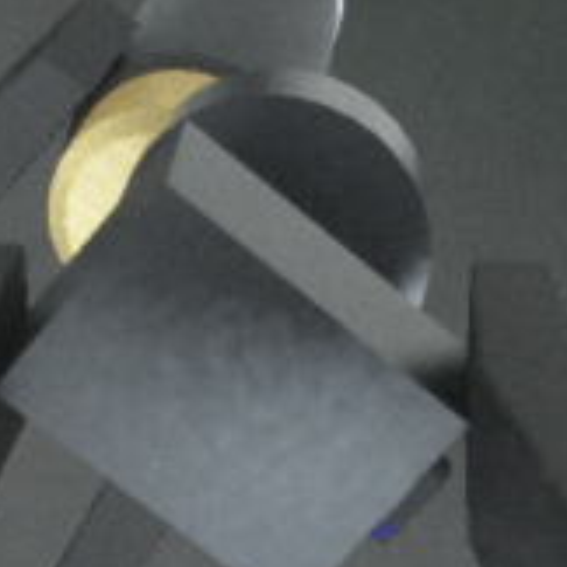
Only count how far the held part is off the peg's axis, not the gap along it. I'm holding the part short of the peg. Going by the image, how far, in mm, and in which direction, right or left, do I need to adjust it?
10.6 mm, left
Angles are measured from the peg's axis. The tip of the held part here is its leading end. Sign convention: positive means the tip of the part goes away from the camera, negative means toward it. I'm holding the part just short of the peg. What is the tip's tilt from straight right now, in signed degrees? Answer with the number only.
2
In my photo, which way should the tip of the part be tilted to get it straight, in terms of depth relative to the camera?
Toward the camera
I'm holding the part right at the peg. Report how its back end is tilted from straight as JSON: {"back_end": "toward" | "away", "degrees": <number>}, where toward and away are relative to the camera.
{"back_end": "toward", "degrees": 2}
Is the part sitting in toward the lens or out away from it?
in
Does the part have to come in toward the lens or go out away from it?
out
